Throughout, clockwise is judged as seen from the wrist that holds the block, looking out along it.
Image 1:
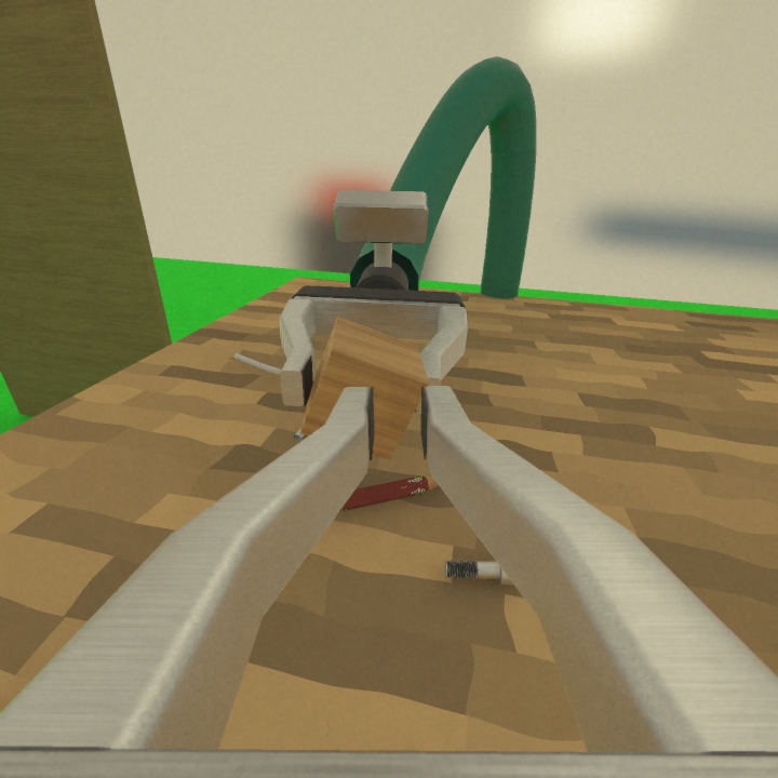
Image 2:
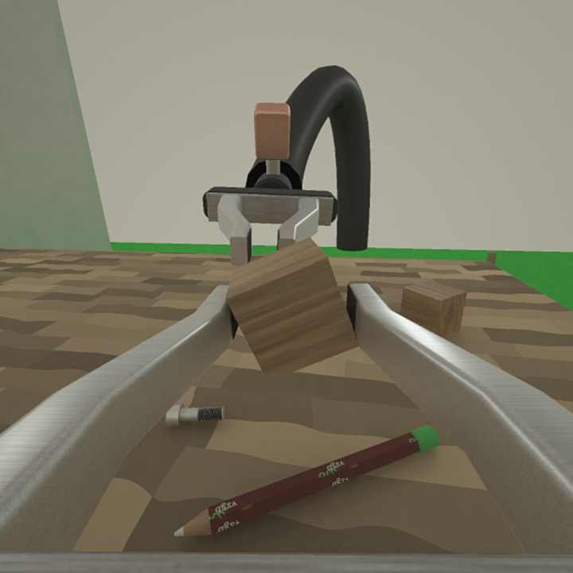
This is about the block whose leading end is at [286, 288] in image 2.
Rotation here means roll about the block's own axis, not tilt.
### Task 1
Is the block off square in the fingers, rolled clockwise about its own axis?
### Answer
No

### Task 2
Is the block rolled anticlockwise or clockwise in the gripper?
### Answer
Anticlockwise

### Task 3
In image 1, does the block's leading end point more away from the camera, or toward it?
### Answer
Toward
